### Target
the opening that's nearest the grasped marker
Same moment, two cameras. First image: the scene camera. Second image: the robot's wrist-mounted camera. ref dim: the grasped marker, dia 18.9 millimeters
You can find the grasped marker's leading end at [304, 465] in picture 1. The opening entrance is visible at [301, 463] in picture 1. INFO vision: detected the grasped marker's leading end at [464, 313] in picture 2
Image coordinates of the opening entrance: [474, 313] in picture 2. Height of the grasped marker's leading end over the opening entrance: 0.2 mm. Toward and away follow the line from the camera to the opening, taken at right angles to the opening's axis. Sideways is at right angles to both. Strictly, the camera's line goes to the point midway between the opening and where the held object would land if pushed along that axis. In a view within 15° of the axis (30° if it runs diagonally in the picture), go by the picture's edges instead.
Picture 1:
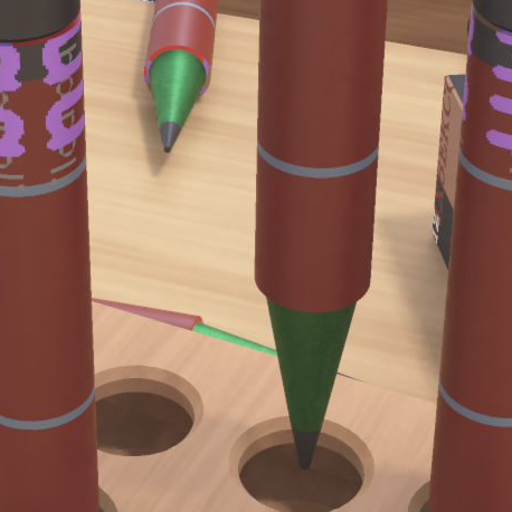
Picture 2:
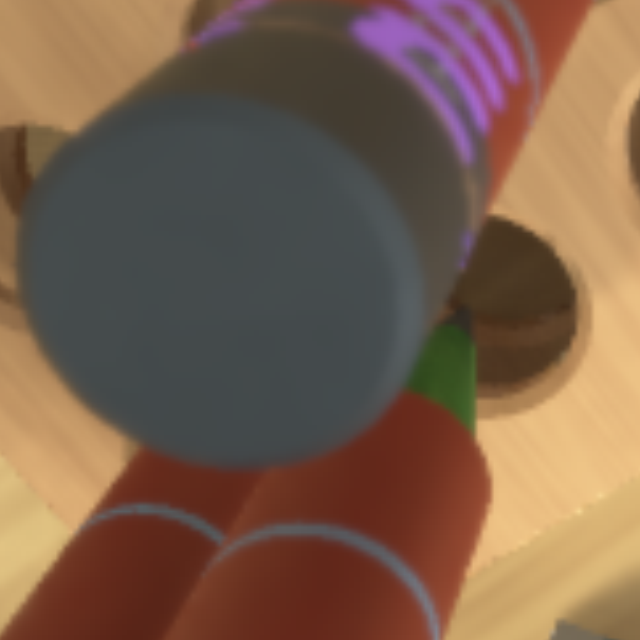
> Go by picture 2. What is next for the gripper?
It's lined up and straight, so guide it straight in.
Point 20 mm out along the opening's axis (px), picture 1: [304, 372]
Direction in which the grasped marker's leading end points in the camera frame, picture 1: [0.01, 0.87, 0.49]
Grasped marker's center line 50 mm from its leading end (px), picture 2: [361, 534]
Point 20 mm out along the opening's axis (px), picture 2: [440, 388]
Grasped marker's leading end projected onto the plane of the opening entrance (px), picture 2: [465, 313]
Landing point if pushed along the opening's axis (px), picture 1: [304, 466]
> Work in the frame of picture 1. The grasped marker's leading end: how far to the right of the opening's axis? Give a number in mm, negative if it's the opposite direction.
0.6
